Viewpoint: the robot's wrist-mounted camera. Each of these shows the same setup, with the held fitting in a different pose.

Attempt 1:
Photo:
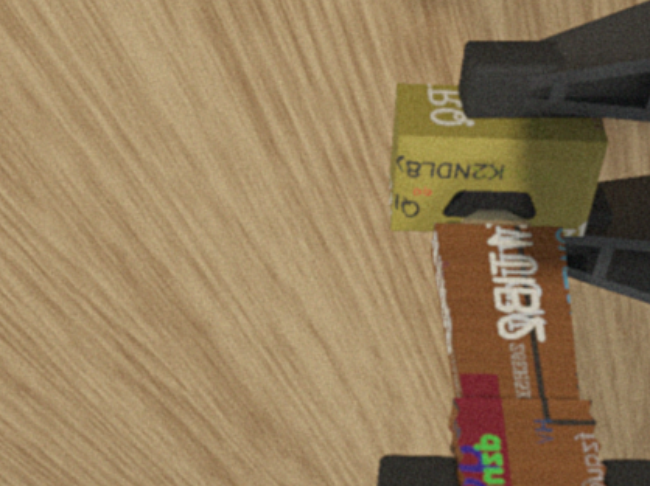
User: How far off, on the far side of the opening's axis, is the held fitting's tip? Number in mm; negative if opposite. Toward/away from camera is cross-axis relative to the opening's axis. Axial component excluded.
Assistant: 0

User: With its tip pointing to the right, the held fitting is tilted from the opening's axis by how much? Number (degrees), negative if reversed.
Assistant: 0

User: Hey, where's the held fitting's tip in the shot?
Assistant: [492, 214]

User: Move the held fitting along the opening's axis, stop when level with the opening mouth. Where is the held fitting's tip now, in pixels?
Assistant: [491, 204]

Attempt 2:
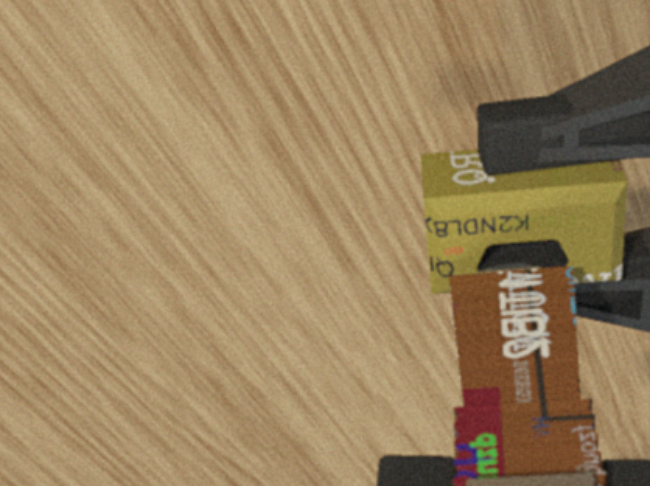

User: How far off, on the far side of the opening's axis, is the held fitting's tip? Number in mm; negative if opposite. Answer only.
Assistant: 2

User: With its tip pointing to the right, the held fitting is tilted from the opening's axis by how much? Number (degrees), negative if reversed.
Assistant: 2

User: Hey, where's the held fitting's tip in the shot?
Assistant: [509, 268]

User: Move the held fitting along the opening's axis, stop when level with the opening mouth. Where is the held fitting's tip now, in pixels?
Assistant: [509, 267]

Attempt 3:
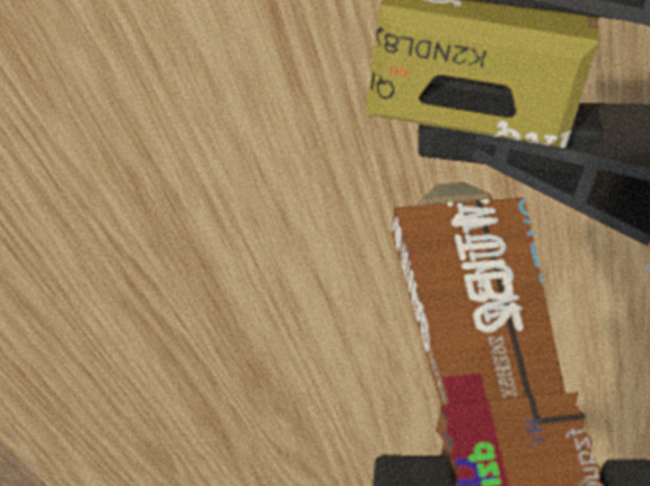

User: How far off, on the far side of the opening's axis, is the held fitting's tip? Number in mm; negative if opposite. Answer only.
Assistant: 10

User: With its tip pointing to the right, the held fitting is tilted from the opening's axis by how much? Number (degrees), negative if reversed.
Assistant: -15

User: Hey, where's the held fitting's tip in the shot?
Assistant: [450, 186]

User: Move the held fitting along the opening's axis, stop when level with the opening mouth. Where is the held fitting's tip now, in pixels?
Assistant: [454, 146]

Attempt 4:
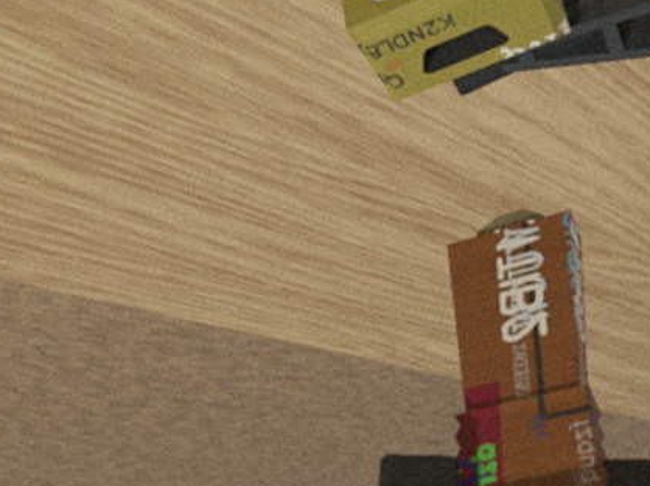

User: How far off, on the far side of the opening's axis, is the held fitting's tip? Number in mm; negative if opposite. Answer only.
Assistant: 10

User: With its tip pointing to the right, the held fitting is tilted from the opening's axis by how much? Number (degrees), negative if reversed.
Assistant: 5

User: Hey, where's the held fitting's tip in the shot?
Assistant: [511, 216]

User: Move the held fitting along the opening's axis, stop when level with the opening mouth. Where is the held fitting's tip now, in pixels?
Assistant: [481, 82]

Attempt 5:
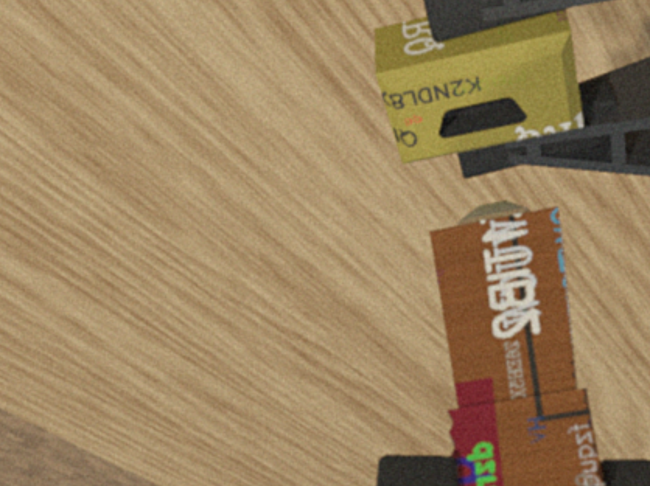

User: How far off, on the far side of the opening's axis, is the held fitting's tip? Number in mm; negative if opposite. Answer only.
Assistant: 2

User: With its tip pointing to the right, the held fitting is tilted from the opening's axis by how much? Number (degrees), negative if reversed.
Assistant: 0

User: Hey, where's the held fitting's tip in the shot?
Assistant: [492, 206]

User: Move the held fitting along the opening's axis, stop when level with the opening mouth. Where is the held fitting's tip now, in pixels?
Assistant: [481, 125]

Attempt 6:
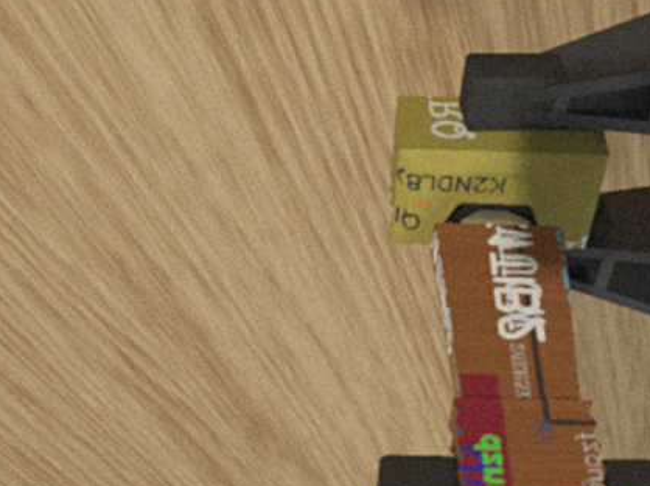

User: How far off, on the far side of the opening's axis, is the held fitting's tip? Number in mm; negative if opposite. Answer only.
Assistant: -1

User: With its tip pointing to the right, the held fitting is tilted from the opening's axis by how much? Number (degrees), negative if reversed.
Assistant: 0

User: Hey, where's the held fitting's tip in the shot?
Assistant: [492, 214]

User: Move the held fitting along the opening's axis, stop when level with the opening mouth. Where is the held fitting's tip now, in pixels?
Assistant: [492, 213]

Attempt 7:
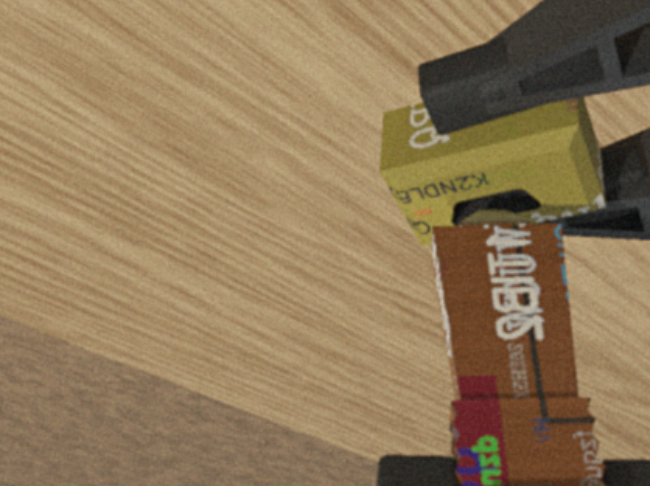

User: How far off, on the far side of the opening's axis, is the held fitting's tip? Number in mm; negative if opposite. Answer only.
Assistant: -3

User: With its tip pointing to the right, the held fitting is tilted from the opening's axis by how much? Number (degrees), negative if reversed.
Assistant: -4

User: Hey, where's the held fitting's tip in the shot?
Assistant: [492, 214]

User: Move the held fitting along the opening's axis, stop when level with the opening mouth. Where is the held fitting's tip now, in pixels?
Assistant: [491, 194]

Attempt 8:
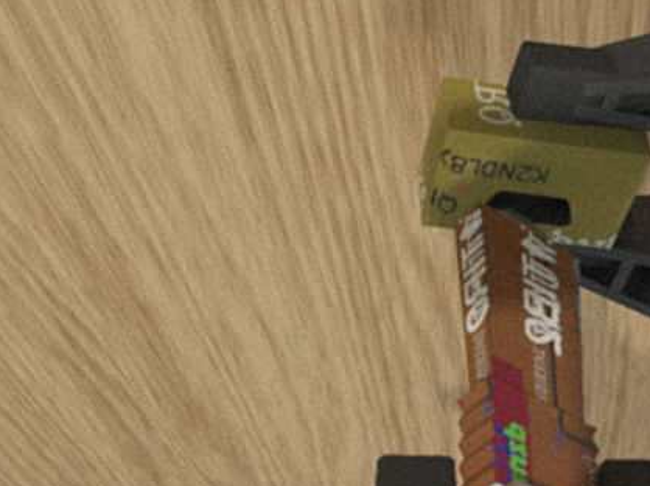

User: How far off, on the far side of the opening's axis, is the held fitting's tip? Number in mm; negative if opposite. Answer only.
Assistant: 1

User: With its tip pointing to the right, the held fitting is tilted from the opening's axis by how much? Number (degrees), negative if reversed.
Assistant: 4

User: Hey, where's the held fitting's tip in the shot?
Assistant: [515, 217]

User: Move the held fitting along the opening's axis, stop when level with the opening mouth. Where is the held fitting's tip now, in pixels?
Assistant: [515, 215]
